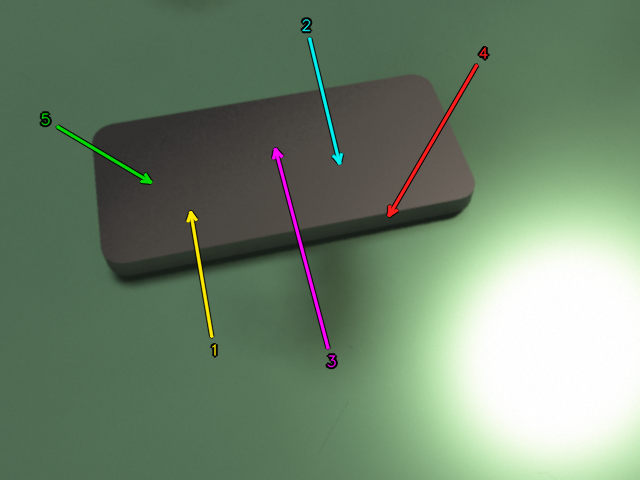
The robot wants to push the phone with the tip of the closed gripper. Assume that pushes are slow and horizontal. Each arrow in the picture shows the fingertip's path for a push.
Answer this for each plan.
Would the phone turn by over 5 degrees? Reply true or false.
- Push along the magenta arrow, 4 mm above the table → false
